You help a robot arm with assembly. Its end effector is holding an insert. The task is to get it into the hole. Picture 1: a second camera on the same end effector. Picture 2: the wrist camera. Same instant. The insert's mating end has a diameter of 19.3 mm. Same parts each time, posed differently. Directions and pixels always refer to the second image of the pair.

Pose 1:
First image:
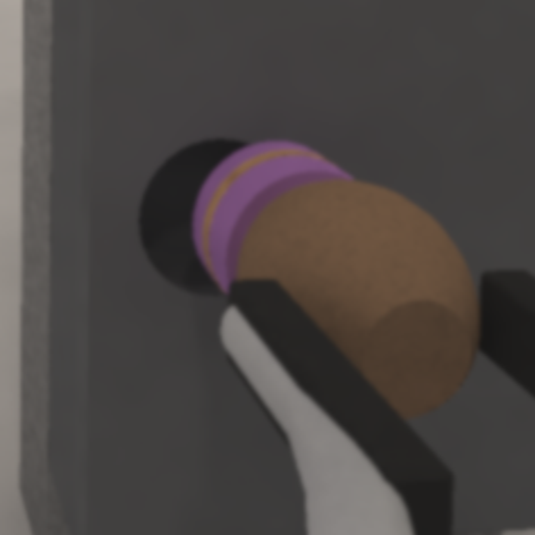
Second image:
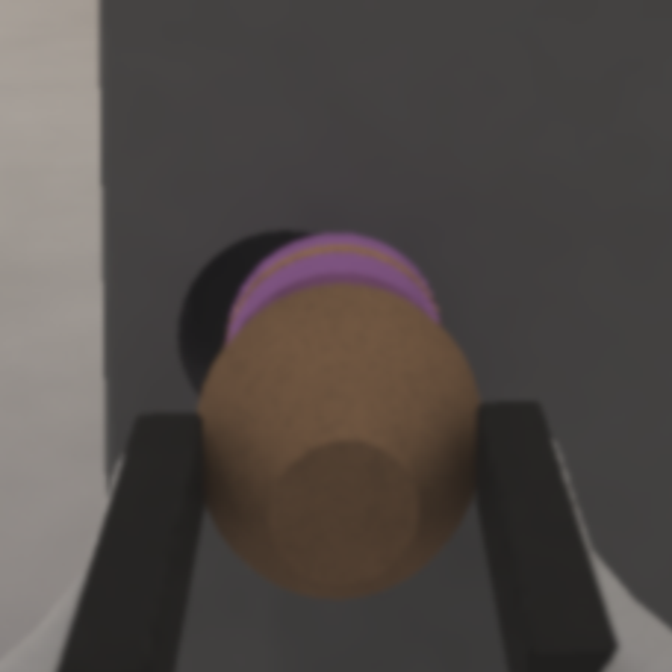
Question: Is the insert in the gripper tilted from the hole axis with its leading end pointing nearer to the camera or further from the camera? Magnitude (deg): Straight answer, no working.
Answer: 0 degrees
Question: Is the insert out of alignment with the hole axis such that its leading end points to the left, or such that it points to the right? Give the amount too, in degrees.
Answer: left, 1 degree
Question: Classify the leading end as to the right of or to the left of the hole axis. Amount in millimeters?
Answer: right, 5 mm
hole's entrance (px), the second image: (283, 333)
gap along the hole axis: 0 mm

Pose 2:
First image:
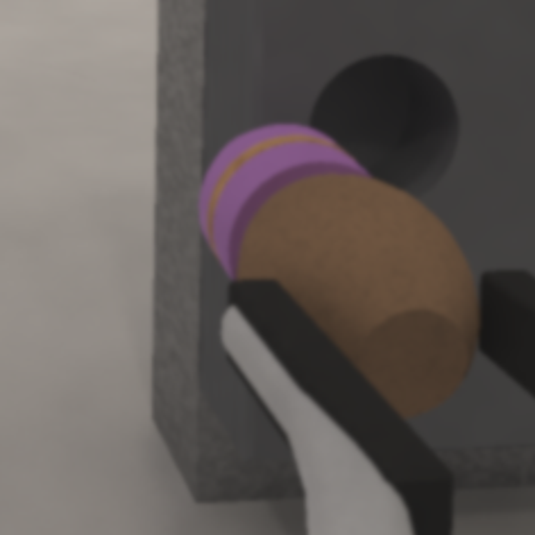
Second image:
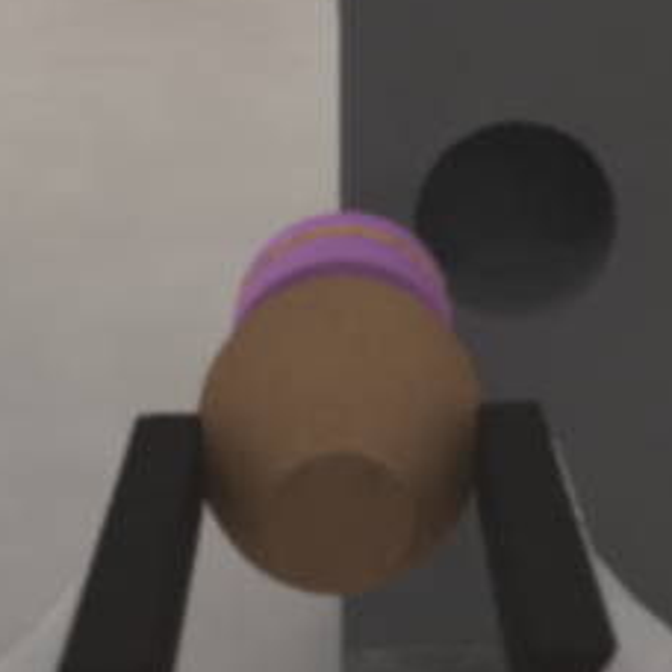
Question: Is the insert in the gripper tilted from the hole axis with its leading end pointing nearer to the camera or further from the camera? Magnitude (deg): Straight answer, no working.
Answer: nearer, 5 degrees
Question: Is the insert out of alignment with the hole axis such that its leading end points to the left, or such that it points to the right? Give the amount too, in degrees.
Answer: right, 2 degrees
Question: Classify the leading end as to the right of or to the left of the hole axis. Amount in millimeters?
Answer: left, 17 mm
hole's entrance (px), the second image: (516, 221)
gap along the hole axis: 3 mm

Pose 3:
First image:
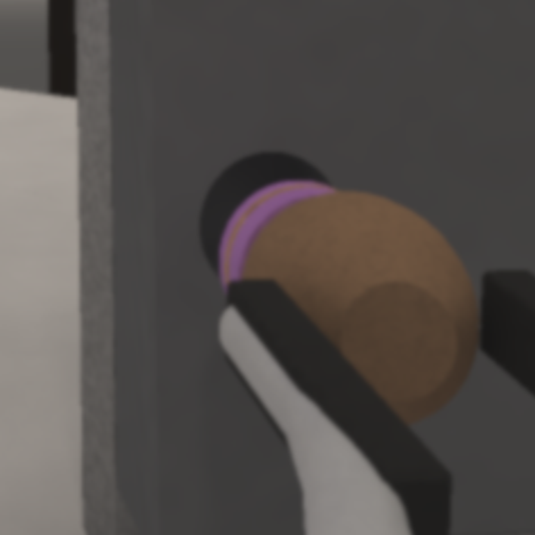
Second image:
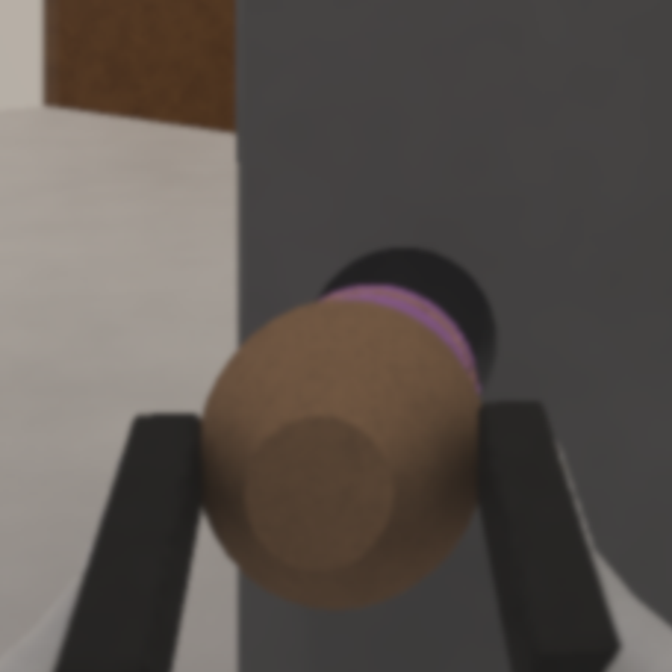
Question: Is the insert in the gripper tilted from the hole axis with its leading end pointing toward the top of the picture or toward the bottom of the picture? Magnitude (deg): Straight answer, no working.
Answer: down, 5 degrees
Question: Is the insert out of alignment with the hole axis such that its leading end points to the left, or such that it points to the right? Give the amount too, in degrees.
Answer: right, 8 degrees
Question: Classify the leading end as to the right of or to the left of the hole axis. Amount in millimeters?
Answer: left, 3 mm
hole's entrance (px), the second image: (401, 343)
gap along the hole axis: 14 mm

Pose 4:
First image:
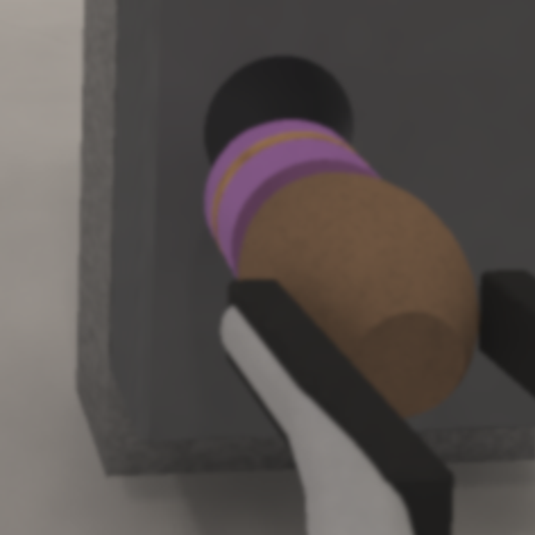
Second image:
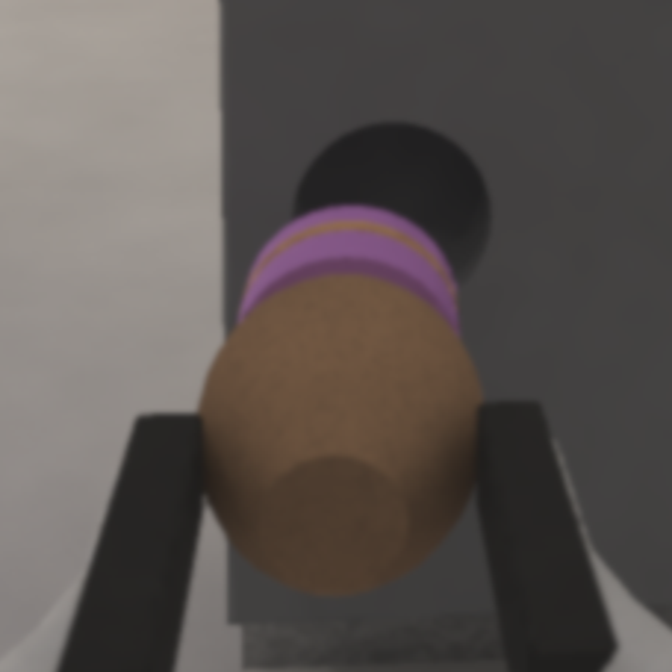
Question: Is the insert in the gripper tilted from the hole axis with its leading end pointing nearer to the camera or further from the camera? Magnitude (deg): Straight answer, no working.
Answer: nearer, 4 degrees
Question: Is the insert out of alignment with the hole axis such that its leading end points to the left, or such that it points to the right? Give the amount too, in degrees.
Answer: right, 2 degrees
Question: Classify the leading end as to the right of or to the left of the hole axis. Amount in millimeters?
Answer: left, 4 mm
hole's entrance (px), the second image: (392, 219)
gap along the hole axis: 8 mm
